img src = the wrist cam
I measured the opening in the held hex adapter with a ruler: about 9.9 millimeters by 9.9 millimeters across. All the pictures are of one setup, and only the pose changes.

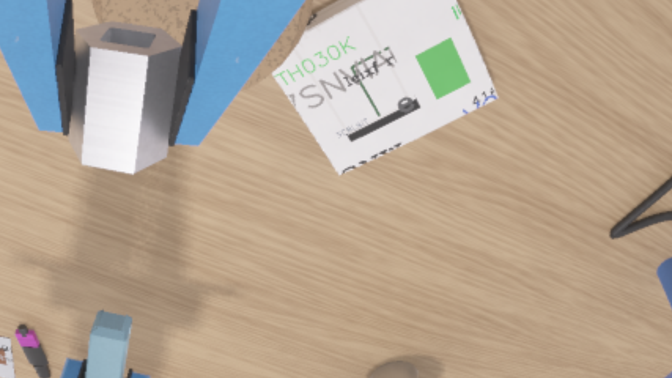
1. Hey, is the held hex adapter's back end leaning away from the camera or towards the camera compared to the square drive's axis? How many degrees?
0°
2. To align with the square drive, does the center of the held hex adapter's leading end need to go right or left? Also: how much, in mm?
Right, 3.6 mm
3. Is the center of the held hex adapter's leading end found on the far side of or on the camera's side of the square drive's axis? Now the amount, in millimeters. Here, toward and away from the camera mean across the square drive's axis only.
Far side, 0.4 mm
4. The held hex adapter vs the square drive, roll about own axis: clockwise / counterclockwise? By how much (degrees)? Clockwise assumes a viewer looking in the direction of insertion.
0°
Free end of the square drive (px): (112, 321)
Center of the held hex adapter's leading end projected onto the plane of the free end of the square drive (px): (98, 318)

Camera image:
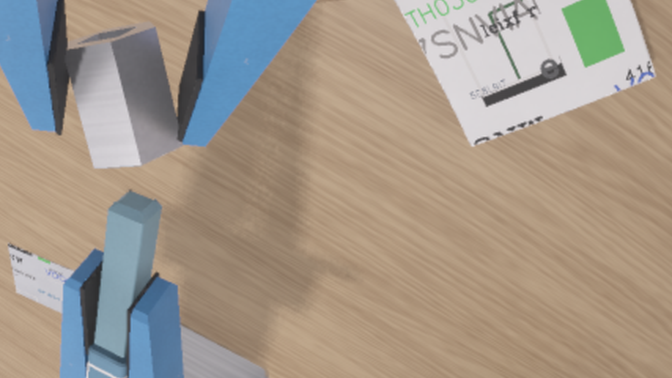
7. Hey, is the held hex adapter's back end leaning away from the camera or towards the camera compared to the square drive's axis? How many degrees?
Away, 10°
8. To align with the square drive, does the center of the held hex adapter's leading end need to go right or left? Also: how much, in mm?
Right, 1.3 mm
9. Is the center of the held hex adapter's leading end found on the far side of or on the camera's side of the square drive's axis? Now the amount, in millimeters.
Camera's side, 2.3 mm
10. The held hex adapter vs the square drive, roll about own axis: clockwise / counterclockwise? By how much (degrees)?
Counterclockwise, 6°
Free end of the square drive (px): (136, 201)
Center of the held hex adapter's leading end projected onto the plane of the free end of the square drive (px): (129, 206)

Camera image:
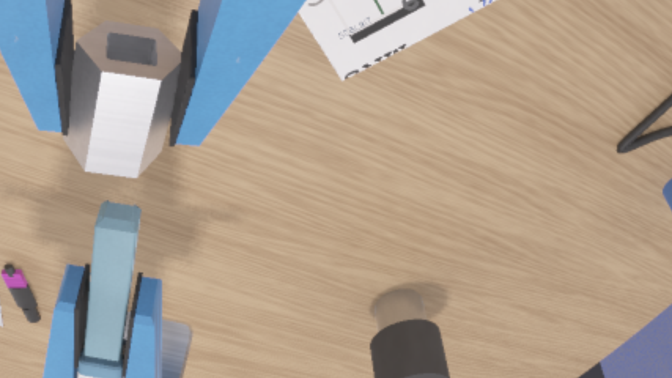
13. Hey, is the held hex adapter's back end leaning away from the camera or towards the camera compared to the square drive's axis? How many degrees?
Towards, 10°
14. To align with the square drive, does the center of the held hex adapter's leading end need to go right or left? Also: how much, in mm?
Right, 3.0 mm
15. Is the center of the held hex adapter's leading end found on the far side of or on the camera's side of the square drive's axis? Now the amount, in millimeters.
Far side, 4.1 mm
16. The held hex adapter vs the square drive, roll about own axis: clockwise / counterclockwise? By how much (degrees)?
Counterclockwise, 8°
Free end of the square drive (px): (119, 211)
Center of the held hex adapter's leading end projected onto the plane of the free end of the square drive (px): (107, 199)

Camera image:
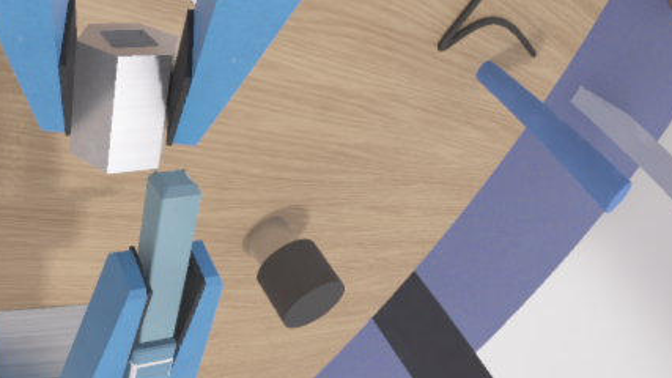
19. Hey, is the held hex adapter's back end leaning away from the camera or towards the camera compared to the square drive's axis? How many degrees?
0°
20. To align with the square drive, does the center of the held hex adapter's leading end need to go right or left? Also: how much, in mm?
Right, 13.2 mm
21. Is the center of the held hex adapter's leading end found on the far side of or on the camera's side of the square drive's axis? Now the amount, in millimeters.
Far side, 1.0 mm
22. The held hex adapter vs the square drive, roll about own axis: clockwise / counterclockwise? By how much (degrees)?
Counterclockwise, 1°
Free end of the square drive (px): (175, 178)
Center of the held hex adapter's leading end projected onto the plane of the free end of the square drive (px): (115, 168)

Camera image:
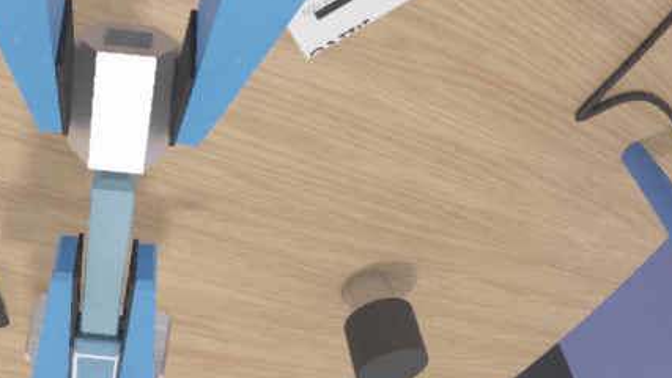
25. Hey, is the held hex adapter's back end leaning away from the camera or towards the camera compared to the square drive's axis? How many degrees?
0°
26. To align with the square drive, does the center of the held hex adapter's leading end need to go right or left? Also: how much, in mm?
0.0 mm
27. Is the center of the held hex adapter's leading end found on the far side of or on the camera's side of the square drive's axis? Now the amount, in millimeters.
0.0 mm
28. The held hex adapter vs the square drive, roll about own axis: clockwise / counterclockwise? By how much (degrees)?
0°
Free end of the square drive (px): (115, 172)
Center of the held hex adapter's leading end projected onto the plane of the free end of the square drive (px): (115, 172)

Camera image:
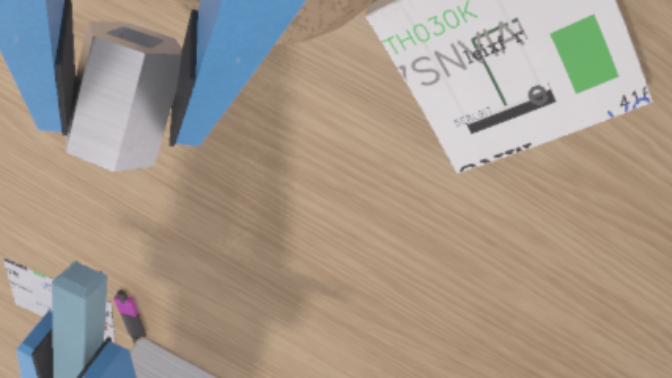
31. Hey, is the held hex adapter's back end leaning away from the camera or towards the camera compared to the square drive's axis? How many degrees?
Away, 6°
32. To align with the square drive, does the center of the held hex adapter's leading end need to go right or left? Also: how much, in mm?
Left, 5.1 mm
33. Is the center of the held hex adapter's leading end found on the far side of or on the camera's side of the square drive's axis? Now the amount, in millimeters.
Far side, 10.5 mm
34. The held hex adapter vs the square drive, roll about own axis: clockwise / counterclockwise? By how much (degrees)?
Counterclockwise, 8°
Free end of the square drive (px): (80, 273)
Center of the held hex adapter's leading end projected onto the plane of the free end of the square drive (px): (103, 244)
